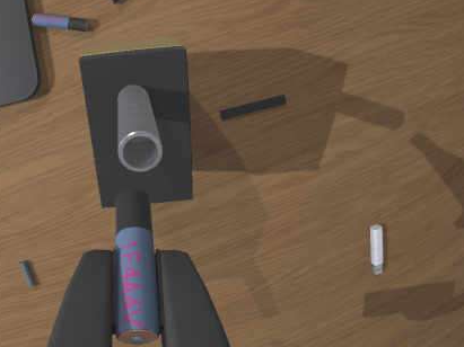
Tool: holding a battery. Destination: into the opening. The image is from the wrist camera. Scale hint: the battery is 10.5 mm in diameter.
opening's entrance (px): [140, 152]
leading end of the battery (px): [132, 200]
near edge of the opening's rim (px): [138, 136]
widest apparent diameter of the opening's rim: 35 px
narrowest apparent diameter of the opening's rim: 32 px
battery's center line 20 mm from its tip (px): [135, 255]
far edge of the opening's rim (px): [141, 168]
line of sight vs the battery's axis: 49°
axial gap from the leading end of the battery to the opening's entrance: 0.0194 m
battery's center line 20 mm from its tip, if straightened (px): [135, 240]
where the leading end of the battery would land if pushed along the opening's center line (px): [131, 171]

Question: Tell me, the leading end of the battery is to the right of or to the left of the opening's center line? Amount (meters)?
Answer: 0.0038 m left

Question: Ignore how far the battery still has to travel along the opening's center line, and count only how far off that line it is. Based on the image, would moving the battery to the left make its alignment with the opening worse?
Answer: Yes

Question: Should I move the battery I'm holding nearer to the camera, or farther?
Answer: I should move it nearer.

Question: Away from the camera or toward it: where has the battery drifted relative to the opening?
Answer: Away from it

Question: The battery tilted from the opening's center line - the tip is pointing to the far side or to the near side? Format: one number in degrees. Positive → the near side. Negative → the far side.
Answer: 17
